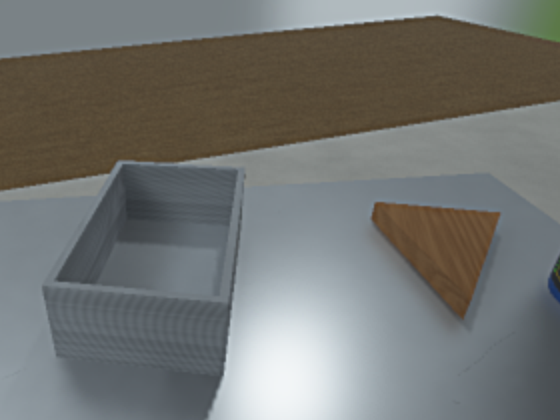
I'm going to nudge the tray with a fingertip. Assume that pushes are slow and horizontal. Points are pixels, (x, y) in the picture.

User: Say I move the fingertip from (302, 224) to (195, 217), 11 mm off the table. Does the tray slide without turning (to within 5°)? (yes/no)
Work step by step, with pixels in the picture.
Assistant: In the picture, it goes mostly left.
The center of mass is at (162, 259). Projected to the push's height, it's at (162, 265).
The push's line passes above the center of mass.
Pushing left, above the center of mass, turns it counterclockwise.
Answer: no
